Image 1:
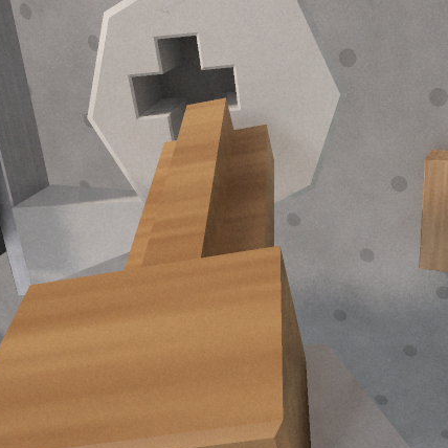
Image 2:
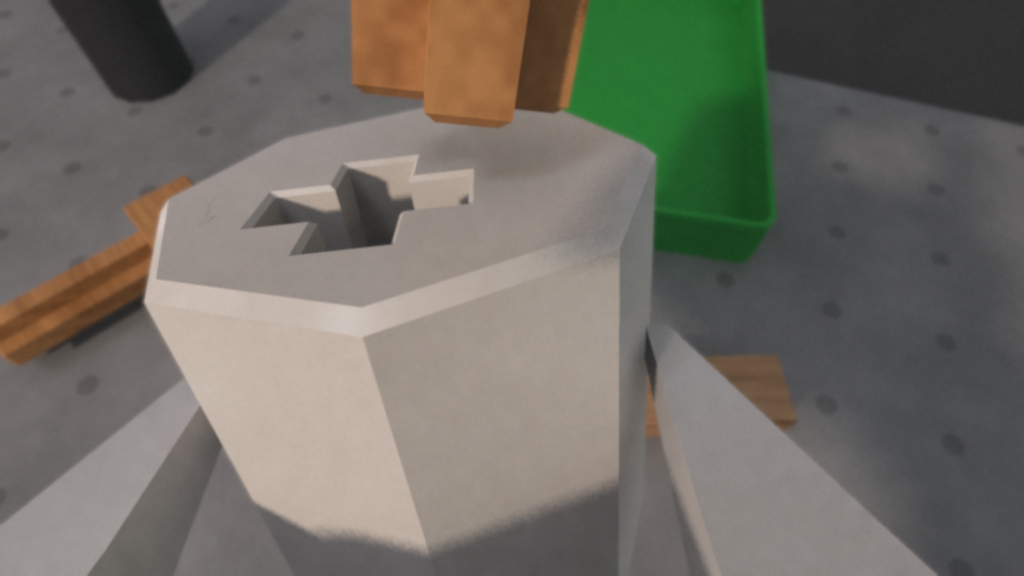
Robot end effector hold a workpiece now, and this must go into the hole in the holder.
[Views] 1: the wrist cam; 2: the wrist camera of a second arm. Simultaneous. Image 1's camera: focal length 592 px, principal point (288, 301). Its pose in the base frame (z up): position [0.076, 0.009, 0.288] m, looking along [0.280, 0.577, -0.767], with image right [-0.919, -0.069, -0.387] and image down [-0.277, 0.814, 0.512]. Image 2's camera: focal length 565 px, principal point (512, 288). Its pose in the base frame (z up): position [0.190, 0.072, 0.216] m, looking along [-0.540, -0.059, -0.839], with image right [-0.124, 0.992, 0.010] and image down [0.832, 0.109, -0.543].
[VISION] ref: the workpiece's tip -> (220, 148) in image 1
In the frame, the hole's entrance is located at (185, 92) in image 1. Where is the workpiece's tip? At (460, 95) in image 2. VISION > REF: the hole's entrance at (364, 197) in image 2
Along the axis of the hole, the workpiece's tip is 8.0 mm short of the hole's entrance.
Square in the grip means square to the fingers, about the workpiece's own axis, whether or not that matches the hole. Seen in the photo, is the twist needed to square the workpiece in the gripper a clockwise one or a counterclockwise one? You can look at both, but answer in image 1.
It's a clockwise twist.
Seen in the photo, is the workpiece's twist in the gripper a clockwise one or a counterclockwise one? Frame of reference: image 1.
It's a counterclockwise twist.
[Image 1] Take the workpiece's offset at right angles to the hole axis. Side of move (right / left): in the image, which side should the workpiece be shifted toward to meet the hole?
Left
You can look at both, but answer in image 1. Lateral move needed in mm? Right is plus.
-8 mm
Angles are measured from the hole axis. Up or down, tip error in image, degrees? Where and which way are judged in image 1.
Up 14.0°
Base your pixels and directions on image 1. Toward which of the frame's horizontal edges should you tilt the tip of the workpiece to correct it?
Toward the bottom edge
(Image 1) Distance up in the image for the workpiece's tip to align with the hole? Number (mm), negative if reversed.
11
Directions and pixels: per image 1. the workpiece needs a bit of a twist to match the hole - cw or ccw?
cw
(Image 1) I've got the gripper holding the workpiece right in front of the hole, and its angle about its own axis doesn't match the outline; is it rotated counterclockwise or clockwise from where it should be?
It's rotated 5.2° counterclockwise from where it should be.
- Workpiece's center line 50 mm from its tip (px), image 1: (199, 287)
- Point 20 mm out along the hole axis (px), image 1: (171, 105)
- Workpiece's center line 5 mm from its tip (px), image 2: (464, 49)
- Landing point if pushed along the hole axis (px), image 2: (470, 162)
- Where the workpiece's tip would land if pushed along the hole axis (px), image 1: (223, 141)
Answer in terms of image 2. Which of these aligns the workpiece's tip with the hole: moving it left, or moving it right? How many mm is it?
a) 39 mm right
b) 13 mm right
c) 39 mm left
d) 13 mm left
d
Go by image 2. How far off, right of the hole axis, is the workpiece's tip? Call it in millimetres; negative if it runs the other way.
13
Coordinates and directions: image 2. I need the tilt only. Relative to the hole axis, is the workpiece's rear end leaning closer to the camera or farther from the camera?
Closer
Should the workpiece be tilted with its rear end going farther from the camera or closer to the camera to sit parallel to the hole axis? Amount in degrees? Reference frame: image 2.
Farther, 3.4 deg
